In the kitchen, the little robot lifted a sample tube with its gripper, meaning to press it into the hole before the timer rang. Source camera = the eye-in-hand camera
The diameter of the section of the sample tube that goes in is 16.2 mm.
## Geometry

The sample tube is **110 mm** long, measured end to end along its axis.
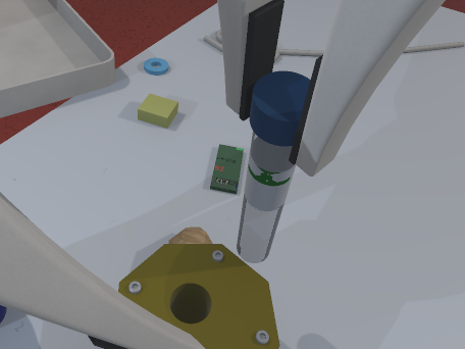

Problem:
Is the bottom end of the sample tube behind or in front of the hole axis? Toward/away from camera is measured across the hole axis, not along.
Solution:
Behind
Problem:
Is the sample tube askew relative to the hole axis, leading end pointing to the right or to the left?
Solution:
Right
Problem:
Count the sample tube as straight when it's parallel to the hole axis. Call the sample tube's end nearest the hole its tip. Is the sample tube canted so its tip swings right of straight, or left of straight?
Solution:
Right
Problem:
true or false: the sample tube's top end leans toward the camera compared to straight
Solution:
true
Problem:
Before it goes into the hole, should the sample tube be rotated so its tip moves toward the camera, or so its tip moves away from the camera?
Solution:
It should be rotated so its tip moves toward the camera.
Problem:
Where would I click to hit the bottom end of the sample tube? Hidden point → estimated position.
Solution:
(253, 247)
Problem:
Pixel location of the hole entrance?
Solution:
(190, 302)
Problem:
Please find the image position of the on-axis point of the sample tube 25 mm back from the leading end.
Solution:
(258, 225)
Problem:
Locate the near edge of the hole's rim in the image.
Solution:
(184, 322)
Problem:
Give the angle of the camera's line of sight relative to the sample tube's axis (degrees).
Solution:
23
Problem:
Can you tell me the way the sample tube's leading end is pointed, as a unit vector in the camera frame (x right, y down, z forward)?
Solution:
[0.00, 0.62, 0.79]
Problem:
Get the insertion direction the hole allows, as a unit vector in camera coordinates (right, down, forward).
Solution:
[-0.10, 0.75, 0.65]
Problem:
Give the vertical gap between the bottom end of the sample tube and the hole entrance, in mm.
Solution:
2
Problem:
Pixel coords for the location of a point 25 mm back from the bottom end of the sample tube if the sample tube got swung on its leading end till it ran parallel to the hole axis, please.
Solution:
(262, 216)
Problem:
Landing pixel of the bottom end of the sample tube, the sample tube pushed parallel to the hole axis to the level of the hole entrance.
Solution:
(252, 249)
